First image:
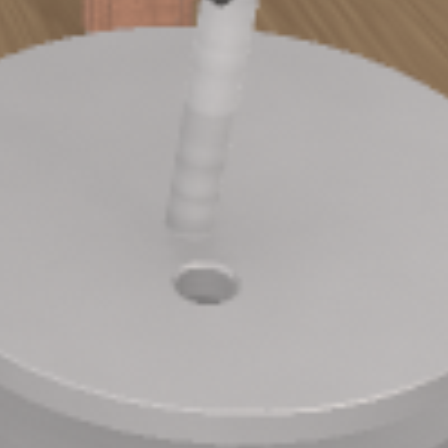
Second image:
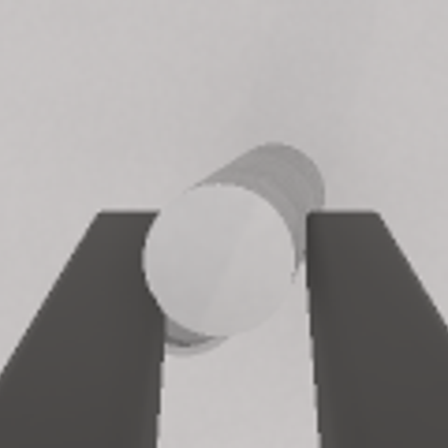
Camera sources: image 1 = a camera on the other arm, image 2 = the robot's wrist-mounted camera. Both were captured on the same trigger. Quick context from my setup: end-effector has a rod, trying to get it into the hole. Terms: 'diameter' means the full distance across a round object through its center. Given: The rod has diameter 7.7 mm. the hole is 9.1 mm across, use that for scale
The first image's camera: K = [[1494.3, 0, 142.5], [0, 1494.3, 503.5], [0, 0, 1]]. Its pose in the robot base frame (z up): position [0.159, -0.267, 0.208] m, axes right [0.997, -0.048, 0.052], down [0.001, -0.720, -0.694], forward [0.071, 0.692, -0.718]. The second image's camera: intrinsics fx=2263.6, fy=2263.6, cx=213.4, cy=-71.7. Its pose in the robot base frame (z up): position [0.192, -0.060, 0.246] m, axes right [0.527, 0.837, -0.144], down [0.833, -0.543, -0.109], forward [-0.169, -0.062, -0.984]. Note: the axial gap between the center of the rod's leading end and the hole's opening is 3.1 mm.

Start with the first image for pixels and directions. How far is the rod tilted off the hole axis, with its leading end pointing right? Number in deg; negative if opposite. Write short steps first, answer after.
Leading end at (188, 225)
30 mm back along its center line: (221, 44)
If it were straight, that would be at (205, 46)
The difference has a component of 16.1 px right
At about 7.18 px/mm, that's 16.1 / 7.18 = 2.2 mm
Its tail end leans asin(2.2 / 30) = 4° that way, so its leading end points left
Final answer: -4
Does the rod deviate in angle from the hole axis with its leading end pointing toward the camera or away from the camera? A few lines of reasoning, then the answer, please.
Leading end at (188, 225)
30 mm back along its center line: (221, 44)
If it were straight, that would be at (205, 46)
The difference has a component of 4.5 px away from the camera
At about 3.61 px/mm, that's 4.5 / 3.61 = 1.2 mm
Its tail end leans asin(1.2 / 30) = 2° that way, so its leading end points toward the camera
Final answer: Toward
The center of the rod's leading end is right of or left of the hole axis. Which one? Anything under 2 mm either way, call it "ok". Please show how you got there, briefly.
Leading end at (188, 225), hole at (205, 282)
Gap along the axis ≈ 3.1 mm
Pushed straight in, it lands at (187, 241)
Its miss has a component of 22.2 px left
Scale that way ≈ 6.56 px/mm
Offset = 22.2 / 6.56 = 3.4 mm
Final answer: Left
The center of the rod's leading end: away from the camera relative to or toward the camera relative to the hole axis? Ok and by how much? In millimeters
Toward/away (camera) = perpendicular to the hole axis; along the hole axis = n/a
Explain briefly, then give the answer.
Leading end at (188, 225), hole at (205, 282)
Gap along the axis ≈ 3.1 mm
Pushed straight in, it lands at (187, 241)
Its miss has a component of 39.2 px away from the camera
Scale that way ≈ 3.96 px/mm
Offset = 39.2 / 3.96 = 9.9 mm
Final answer: Away, 9.9 mm
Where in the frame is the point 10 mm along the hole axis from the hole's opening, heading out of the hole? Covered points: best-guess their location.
(211, 227)
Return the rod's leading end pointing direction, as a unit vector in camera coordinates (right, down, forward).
[-0.13, 0.71, 0.69]
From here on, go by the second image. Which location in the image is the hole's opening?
(182, 287)
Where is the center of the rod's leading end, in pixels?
(274, 194)
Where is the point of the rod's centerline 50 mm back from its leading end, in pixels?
(230, 247)
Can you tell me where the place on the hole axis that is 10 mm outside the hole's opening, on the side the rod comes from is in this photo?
(160, 294)
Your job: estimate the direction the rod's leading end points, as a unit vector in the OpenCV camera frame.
[0.07, 0.06, 1.00]
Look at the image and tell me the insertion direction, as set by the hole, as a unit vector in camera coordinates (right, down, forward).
[0.14, 0.11, 0.98]
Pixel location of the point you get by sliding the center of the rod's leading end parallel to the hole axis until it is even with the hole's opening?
(279, 194)
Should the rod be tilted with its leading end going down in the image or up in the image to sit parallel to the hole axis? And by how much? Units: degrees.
Down, 3 degrees
